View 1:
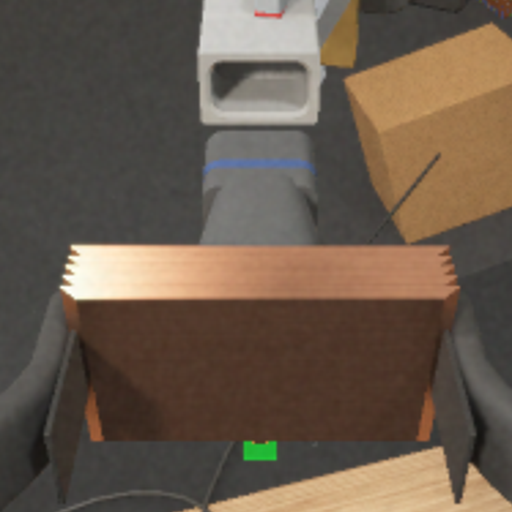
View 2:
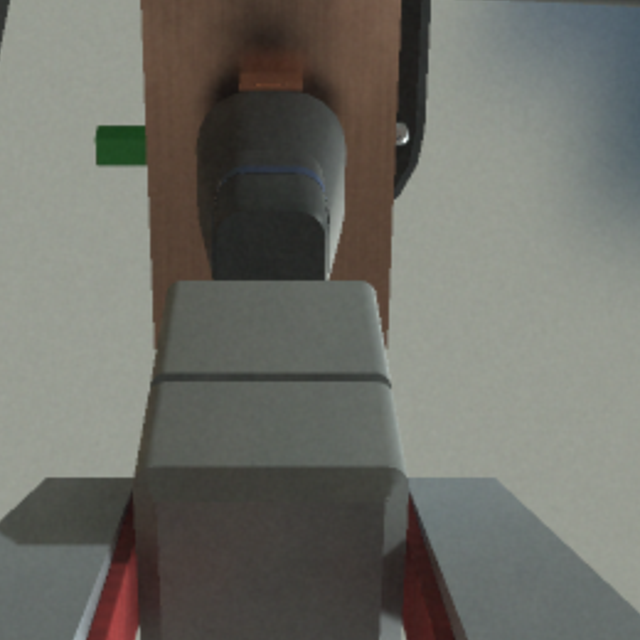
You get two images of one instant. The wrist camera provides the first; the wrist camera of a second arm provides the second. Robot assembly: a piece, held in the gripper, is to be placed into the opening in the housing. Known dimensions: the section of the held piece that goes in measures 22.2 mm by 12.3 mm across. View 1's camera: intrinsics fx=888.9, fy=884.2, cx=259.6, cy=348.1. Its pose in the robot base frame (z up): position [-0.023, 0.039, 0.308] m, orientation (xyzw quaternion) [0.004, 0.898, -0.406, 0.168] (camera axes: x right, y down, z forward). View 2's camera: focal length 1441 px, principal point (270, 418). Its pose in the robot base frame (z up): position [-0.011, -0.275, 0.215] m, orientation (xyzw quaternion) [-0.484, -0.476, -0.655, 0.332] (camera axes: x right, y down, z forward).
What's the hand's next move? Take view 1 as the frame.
It's lined up and straight, so guide it straight in.

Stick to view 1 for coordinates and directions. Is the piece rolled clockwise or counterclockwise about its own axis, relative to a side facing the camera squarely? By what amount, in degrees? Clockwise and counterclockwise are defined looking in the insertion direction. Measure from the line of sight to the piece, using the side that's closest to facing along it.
0°
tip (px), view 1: (260, 155)
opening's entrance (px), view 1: (259, 89)
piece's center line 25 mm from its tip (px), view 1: (260, 226)
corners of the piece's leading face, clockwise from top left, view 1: (208, 130), (311, 130), (309, 179), (210, 179)
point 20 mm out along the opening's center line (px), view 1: (259, 134)
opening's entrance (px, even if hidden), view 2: (270, 426)
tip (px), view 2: (270, 305)
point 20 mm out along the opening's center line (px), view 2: (270, 338)
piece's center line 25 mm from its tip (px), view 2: (270, 228)
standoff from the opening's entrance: 28.6 mm
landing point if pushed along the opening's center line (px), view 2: (270, 425)
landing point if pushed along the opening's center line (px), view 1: (260, 89)
